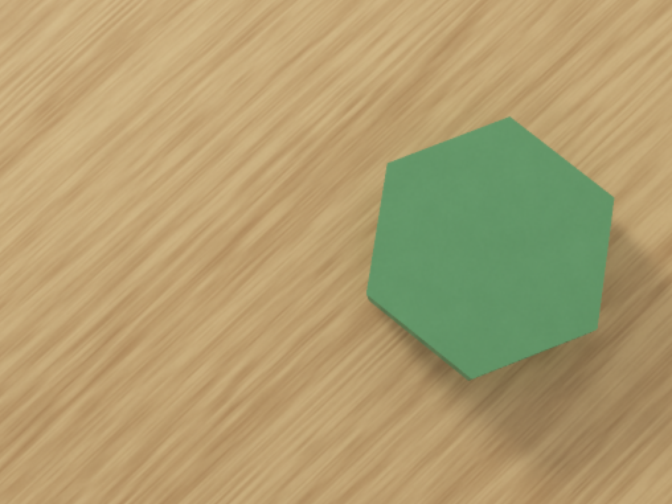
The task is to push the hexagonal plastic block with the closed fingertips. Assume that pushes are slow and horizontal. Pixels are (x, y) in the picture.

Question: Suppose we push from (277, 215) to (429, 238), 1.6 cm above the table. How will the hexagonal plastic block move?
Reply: It slides along with almost no turn.
